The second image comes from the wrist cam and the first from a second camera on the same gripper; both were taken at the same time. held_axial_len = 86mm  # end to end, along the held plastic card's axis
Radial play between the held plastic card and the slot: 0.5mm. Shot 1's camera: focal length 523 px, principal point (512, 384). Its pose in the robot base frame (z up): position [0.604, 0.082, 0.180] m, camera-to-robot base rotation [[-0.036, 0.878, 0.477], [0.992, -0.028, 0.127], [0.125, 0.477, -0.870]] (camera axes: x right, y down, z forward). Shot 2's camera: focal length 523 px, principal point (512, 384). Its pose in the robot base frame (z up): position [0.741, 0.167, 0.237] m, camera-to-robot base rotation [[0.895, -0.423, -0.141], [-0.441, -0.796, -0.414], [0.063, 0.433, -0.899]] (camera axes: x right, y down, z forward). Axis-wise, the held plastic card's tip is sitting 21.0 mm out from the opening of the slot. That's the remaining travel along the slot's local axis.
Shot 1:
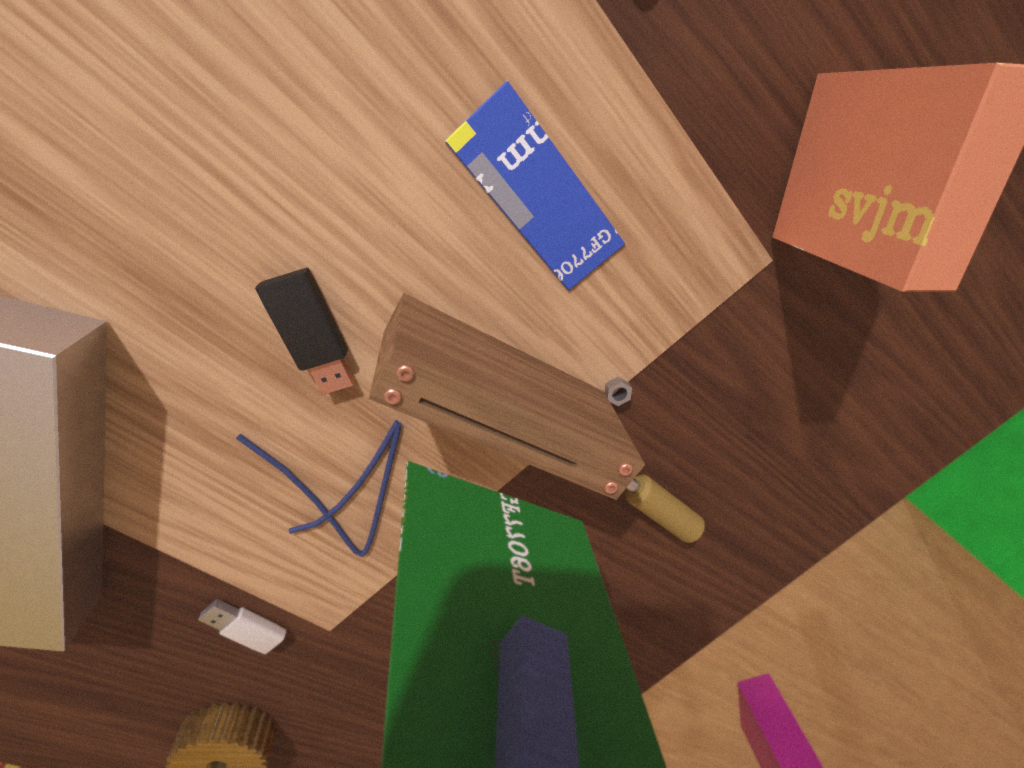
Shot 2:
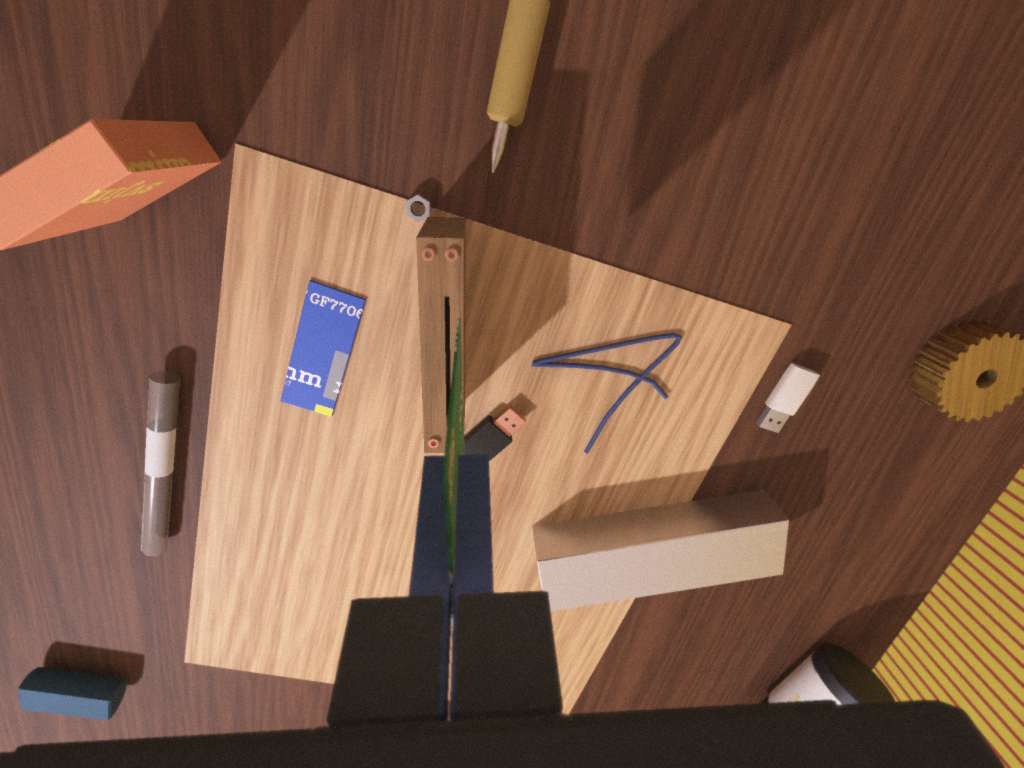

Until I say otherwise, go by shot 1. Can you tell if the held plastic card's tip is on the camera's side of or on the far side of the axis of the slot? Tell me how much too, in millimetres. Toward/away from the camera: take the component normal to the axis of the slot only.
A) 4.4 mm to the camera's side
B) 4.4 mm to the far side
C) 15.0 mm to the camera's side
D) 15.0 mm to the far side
B
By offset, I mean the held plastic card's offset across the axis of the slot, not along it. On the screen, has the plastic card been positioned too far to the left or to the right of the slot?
It has been positioned too far to the left.
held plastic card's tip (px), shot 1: (499, 493)
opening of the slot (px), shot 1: (502, 434)
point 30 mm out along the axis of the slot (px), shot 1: (515, 501)
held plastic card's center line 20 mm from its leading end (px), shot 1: (508, 548)
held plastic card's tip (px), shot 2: (461, 389)
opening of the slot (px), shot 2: (447, 365)
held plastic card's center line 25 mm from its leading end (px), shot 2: (459, 425)
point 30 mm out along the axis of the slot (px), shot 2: (443, 401)
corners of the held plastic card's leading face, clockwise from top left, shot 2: (457, 320), (460, 320), (464, 451), (462, 451)
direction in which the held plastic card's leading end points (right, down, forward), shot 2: [-0.06, -0.43, 0.90]
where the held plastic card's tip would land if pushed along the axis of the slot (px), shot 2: (462, 366)
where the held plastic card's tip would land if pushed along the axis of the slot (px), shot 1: (492, 448)
